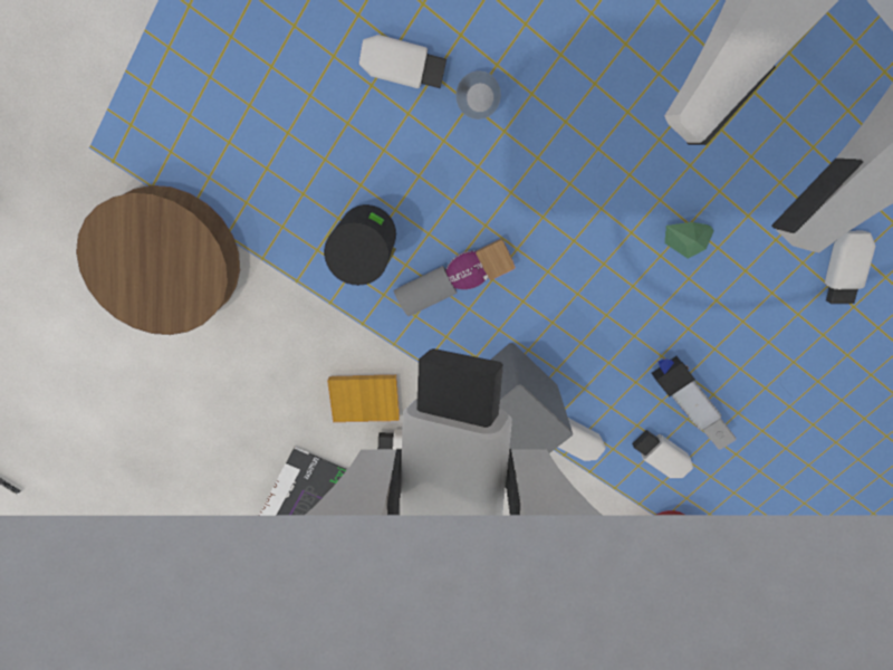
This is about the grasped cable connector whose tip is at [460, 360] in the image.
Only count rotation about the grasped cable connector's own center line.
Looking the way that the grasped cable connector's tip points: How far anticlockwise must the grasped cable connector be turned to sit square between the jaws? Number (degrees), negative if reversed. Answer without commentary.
-21
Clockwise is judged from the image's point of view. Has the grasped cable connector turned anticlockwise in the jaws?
No
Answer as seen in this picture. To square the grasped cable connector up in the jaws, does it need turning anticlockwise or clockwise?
Anticlockwise
